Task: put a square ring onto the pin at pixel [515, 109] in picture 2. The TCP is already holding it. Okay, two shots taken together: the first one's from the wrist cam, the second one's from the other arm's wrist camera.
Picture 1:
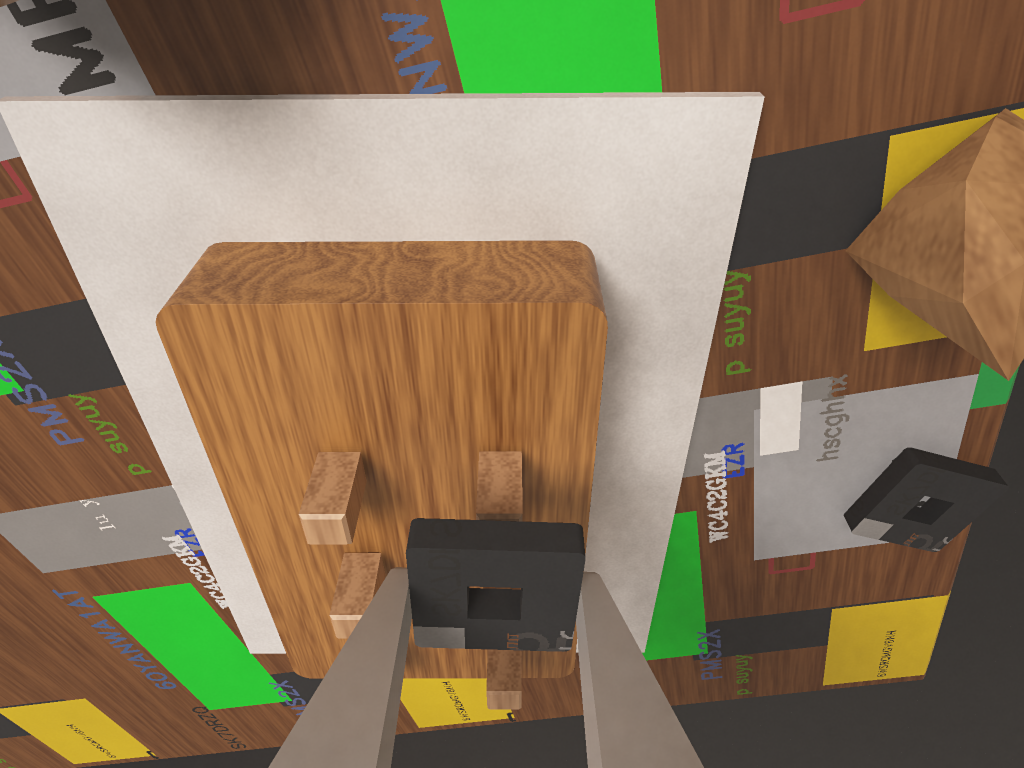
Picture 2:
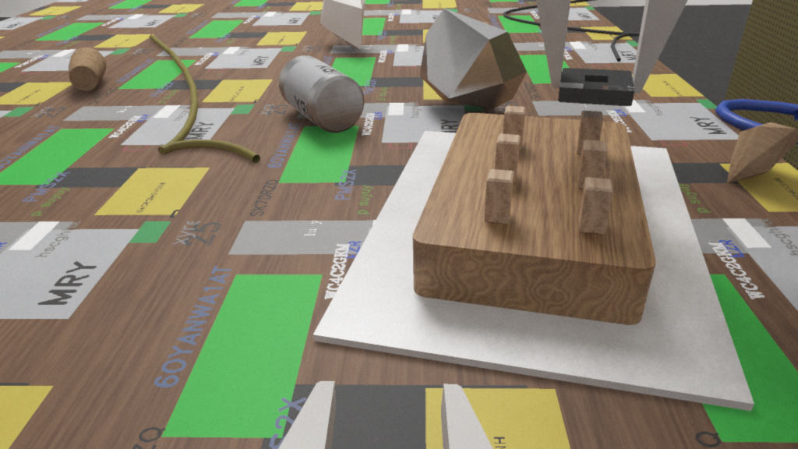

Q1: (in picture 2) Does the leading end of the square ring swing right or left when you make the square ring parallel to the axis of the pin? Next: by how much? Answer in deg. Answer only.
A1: left, 1°
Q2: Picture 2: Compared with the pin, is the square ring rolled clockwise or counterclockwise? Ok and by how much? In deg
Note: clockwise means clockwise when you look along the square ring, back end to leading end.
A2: clockwise, 2°
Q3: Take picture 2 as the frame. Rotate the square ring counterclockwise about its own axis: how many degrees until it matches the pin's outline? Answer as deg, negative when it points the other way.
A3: 2
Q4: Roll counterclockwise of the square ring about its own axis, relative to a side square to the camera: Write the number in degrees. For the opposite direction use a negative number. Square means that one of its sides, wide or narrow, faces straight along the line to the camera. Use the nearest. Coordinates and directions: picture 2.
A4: 2
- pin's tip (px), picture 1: (325, 532)
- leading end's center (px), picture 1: (495, 572)
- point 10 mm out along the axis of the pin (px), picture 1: (313, 575)
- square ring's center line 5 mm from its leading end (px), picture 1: (494, 596)
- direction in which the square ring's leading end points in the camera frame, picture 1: [0.01, -0.62, 0.79]
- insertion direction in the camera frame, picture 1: [0.00, -0.62, 0.78]
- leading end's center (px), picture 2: (594, 93)
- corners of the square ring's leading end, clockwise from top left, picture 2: (561, 81), (628, 85), (632, 106), (557, 102)
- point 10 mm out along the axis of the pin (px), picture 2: (517, 87)
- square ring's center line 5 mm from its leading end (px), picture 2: (596, 82)
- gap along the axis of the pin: 9 mm
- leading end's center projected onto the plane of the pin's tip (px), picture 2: (591, 113)
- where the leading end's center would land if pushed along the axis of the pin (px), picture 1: (496, 532)
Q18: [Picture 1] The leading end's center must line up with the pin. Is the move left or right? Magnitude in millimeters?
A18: left, 33 mm
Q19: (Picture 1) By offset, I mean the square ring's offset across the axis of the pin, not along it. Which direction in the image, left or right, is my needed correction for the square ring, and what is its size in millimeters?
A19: Left, 33 mm
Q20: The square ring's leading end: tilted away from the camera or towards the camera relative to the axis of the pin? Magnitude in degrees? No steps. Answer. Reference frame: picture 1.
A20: 0°
